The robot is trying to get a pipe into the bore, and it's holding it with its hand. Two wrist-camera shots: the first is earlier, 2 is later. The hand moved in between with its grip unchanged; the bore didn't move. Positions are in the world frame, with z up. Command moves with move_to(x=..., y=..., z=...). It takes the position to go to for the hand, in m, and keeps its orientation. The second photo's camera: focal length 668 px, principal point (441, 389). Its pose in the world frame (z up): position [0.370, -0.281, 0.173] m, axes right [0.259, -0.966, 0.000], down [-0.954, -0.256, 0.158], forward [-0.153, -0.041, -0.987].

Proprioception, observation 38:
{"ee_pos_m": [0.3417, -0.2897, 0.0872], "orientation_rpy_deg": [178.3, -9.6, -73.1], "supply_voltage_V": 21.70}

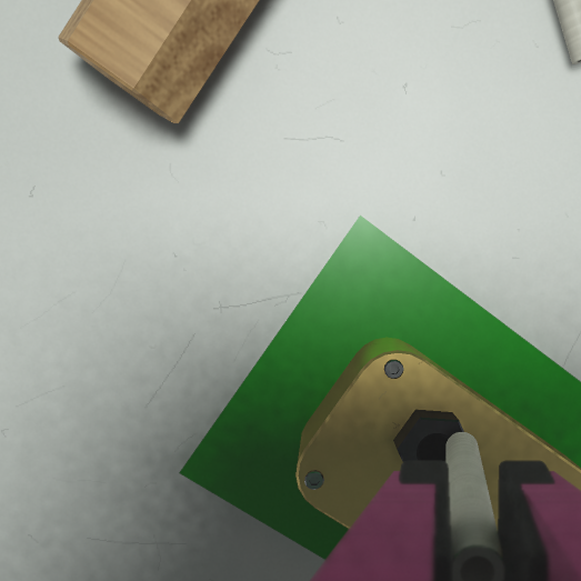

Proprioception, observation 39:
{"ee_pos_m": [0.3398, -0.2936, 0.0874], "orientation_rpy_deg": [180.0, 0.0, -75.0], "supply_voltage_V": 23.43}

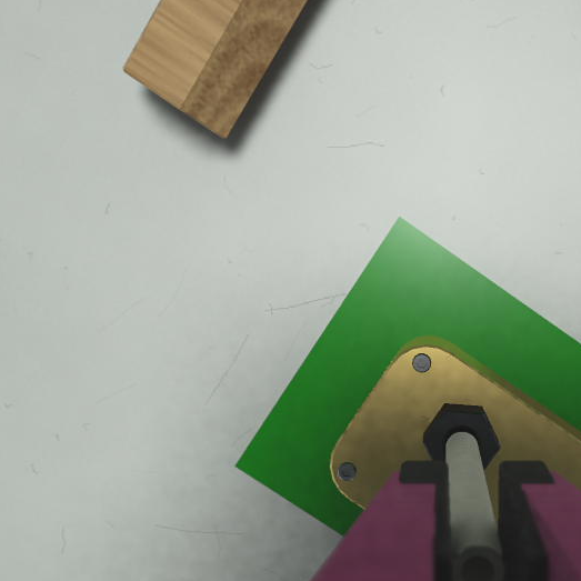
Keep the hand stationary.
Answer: move_to(x=0.3398, y=-0.2936, z=0.0874)

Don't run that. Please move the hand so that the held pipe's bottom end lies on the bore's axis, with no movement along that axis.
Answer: move_to(x=0.3398, y=-0.2936, z=0.0874)

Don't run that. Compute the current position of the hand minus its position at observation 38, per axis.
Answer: [-0.0019, -0.0039, 0.0002]

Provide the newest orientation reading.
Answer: [180.0, 0.0, -75.0]
